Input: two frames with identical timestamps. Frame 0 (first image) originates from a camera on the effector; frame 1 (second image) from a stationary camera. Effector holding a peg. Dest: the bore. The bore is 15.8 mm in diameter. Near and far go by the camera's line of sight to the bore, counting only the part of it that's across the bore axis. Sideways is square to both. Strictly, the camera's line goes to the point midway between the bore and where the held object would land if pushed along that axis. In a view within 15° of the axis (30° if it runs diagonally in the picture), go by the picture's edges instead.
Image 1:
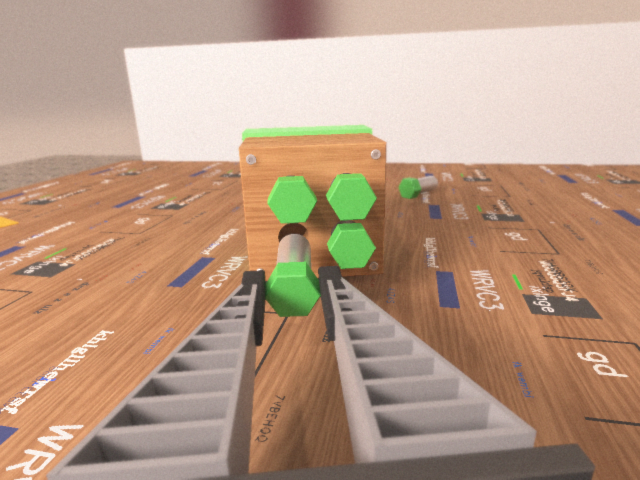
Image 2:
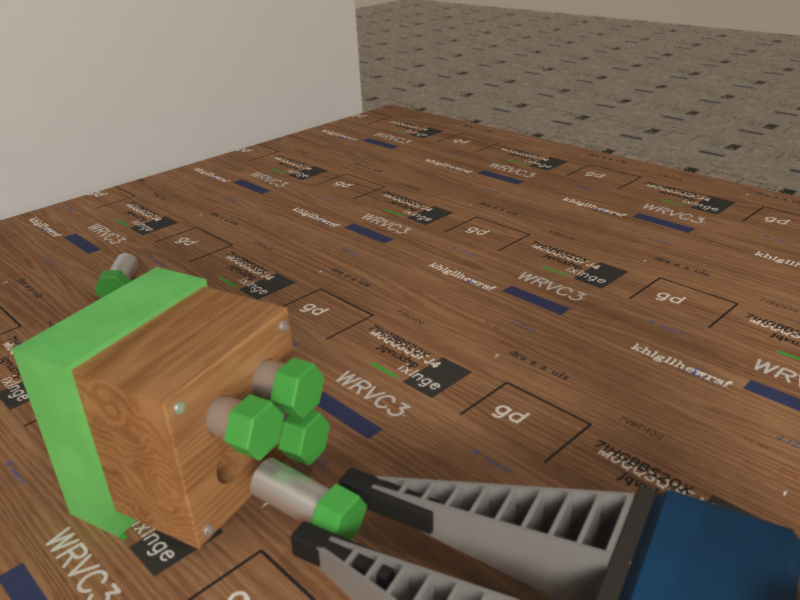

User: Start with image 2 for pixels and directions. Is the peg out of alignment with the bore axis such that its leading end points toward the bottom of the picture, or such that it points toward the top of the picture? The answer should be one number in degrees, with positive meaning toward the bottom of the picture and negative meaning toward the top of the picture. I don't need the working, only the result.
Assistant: -7
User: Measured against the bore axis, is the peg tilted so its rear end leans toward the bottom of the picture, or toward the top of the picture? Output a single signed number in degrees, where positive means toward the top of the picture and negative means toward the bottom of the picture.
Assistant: -7
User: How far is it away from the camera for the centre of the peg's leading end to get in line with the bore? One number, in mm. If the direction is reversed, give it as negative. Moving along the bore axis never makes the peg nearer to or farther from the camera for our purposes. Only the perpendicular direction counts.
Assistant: 0
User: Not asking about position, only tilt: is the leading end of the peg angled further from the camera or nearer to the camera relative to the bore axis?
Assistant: Nearer
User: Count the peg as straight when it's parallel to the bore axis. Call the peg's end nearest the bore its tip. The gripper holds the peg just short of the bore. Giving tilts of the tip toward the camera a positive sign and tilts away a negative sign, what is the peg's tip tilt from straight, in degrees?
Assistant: +3°
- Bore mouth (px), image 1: (293, 237)
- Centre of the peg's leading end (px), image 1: (294, 248)
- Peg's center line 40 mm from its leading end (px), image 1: (292, 296)
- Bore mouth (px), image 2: (230, 464)
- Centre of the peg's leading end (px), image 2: (263, 476)
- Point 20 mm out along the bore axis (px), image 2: (271, 479)
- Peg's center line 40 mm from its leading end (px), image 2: (349, 524)
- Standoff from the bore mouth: 16 mm
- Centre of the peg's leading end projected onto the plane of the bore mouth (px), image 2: (230, 463)
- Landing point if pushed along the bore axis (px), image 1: (293, 237)
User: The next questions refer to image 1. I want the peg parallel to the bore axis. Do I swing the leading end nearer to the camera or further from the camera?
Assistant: Further
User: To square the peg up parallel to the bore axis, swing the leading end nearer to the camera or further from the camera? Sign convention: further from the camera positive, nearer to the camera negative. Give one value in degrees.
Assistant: 7
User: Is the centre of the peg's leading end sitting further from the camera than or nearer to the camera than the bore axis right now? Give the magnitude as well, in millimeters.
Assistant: 0 mm
